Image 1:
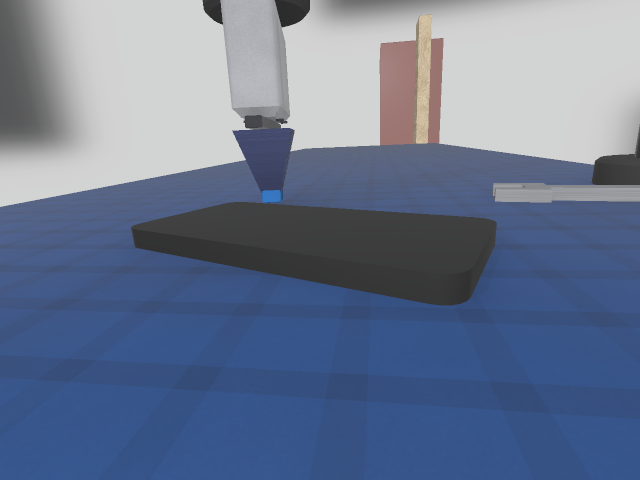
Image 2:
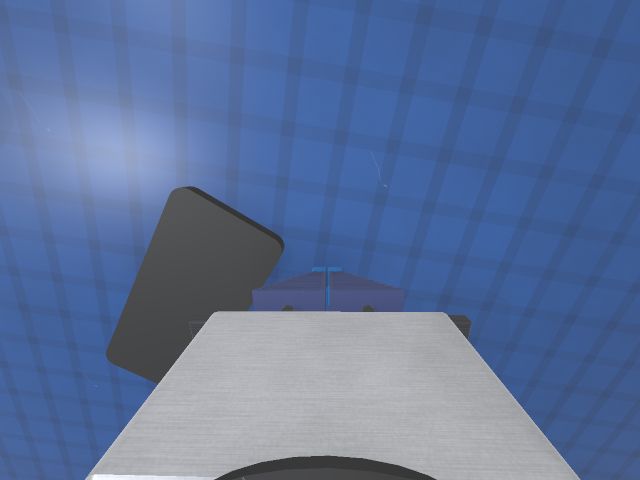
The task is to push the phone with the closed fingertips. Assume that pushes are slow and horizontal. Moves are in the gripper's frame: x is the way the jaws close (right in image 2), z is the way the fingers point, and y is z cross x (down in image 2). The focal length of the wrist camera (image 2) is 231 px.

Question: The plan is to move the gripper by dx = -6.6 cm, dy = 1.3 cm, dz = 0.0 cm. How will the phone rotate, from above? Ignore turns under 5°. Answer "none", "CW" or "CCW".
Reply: CCW

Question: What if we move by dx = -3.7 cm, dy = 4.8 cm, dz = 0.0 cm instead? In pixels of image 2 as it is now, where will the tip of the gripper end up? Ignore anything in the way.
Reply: (276, 336)

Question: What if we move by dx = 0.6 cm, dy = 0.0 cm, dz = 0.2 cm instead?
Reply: (336, 274)

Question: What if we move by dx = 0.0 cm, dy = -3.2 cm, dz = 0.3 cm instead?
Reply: (327, 227)
